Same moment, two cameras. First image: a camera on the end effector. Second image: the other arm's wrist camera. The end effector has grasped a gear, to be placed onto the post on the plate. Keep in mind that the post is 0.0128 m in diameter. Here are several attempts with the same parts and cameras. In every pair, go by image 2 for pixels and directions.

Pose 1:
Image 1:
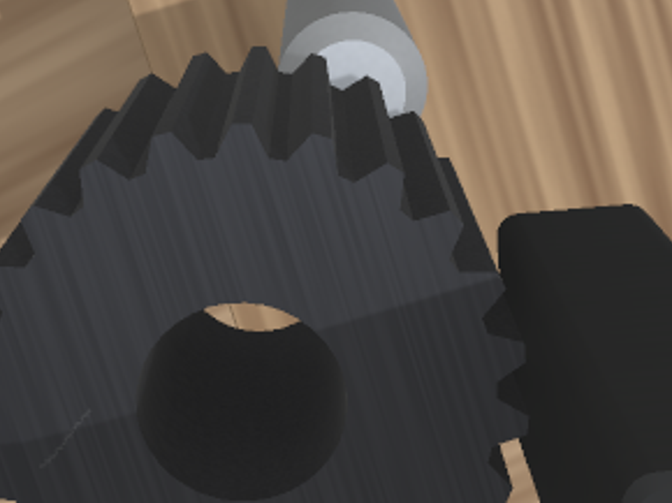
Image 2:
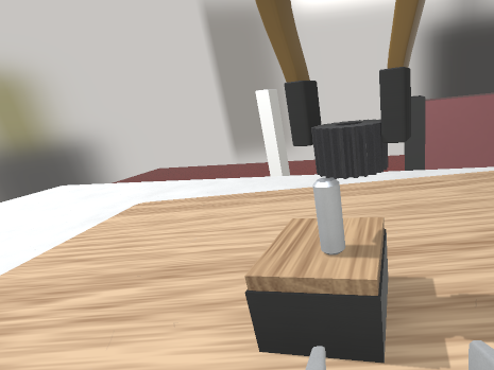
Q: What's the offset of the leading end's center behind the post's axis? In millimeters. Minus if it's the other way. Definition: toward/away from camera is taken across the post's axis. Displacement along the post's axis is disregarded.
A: 8.1
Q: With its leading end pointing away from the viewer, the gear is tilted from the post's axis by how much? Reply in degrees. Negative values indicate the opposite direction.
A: 0
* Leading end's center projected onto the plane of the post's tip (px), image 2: (352, 172)

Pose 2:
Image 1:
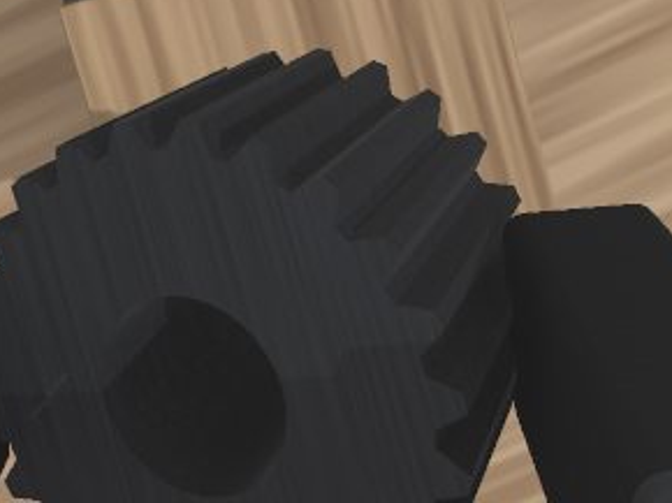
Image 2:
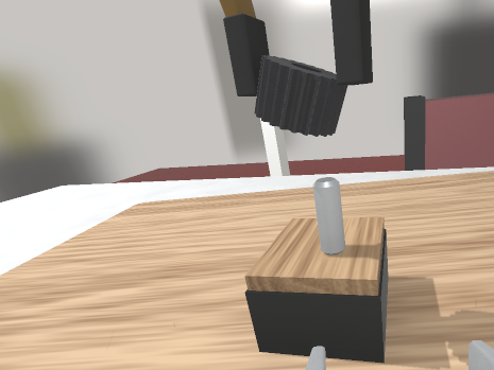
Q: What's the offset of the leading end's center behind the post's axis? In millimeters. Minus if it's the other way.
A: -0.7
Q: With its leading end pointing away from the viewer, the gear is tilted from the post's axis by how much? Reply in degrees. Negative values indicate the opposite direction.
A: 11
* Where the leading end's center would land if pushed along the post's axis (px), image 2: (304, 182)
